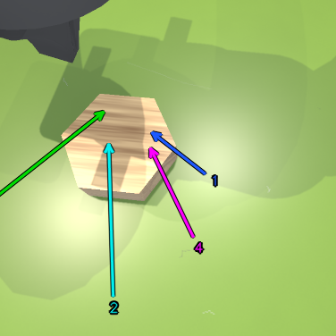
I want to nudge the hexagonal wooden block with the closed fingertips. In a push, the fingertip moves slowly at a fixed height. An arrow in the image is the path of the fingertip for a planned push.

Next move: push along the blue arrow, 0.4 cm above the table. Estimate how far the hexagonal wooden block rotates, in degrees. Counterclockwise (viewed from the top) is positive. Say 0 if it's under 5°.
30
